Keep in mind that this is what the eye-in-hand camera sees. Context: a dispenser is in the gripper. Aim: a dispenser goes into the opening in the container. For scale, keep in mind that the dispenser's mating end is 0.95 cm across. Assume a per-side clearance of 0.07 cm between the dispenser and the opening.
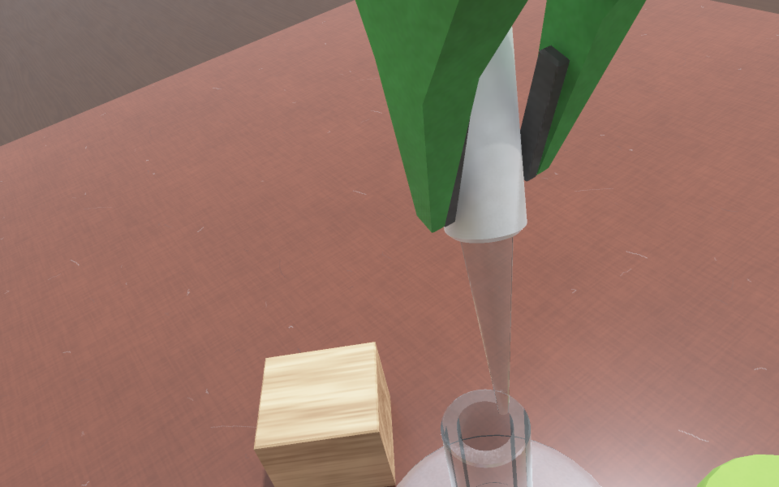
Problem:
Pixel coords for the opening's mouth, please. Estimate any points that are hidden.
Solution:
[484, 425]

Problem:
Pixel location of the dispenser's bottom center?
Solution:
[503, 412]

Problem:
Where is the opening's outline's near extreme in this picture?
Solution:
[487, 450]

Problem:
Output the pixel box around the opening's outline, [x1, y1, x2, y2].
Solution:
[456, 401, 513, 450]

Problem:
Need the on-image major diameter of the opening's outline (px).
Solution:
57 px

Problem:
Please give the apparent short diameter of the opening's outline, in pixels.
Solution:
49 px

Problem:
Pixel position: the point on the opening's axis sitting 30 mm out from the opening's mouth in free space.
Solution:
[473, 320]

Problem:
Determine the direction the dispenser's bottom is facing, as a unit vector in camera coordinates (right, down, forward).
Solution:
[0.14, 0.94, 0.32]

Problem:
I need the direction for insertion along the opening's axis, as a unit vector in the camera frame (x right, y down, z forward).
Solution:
[0.16, 0.75, 0.64]

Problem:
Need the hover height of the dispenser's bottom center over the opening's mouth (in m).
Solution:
0.0020 m

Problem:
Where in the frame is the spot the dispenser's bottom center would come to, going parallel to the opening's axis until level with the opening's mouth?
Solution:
[504, 418]

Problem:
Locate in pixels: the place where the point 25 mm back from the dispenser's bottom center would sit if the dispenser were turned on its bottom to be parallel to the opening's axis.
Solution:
[496, 325]

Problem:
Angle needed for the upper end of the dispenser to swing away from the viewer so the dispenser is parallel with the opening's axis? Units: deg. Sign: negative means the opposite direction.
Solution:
-21

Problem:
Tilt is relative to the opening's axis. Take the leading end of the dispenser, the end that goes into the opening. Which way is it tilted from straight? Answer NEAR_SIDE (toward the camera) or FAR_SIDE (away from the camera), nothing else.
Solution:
NEAR_SIDE

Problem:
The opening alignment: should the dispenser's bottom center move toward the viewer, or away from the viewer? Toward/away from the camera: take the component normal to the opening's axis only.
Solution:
Toward

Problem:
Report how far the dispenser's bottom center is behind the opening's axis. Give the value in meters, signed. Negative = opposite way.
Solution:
0.0014
